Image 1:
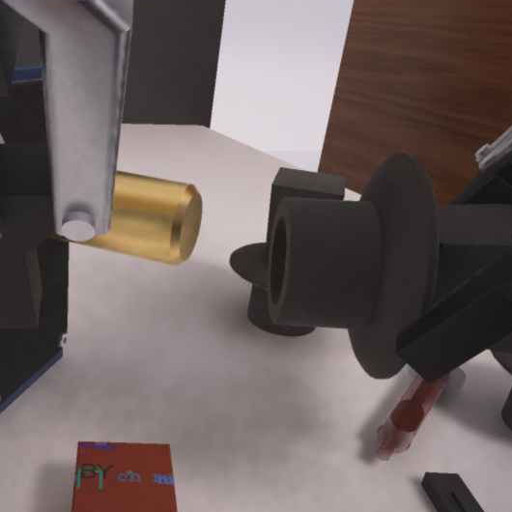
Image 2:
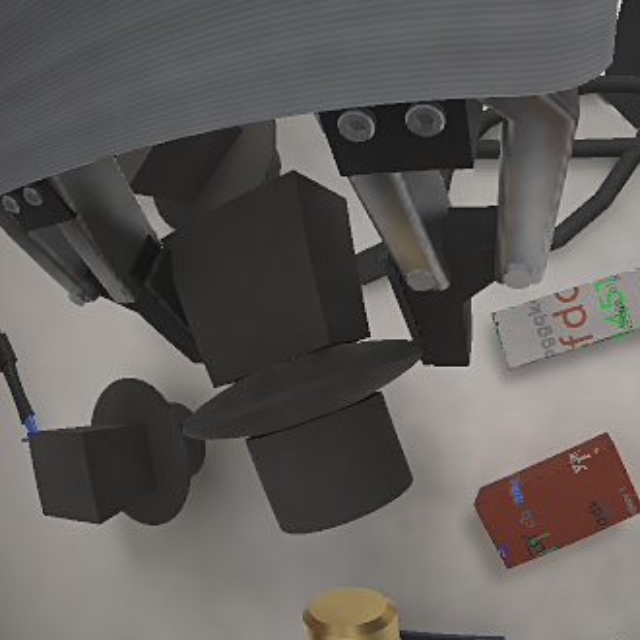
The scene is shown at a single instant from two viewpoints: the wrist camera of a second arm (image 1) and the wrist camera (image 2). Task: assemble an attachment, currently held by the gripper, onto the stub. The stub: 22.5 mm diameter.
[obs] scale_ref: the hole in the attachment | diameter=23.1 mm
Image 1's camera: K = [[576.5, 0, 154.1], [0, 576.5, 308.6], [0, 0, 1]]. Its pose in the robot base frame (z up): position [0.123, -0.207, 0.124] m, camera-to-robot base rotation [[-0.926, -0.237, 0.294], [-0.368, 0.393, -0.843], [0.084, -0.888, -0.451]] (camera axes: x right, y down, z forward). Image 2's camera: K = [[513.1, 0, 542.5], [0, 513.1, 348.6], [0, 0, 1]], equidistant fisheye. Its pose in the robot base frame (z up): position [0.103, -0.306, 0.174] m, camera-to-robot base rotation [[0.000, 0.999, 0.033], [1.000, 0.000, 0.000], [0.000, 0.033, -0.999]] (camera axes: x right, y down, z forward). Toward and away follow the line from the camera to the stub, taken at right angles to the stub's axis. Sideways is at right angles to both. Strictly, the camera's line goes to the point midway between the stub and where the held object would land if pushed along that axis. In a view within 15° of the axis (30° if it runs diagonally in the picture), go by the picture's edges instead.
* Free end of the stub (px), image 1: (191, 227)
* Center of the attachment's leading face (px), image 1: (277, 261)
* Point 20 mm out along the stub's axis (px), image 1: (263, 242)
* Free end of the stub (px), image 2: (348, 605)
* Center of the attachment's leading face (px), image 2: (346, 502)
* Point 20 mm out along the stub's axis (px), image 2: (337, 527)
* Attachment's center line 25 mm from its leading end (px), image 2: (306, 397)
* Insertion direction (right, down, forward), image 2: [0.00, 1.00, 0.03]
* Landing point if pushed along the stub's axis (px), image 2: (357, 598)
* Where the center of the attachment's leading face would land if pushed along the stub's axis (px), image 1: (188, 241)
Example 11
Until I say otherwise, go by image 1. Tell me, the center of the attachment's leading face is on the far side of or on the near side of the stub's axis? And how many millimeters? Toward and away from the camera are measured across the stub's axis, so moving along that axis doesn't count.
0 mm
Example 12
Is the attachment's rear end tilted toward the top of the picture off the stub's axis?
Yes
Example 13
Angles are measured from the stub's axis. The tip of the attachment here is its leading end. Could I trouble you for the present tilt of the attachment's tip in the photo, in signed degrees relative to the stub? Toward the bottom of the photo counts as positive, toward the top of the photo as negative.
+9°
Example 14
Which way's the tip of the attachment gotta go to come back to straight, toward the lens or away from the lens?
Away
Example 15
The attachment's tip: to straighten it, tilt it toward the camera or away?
Away, by 16°.
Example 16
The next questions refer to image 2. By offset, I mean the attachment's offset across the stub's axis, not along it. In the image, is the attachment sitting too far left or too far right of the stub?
Right
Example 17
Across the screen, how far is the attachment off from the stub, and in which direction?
3 mm to the right
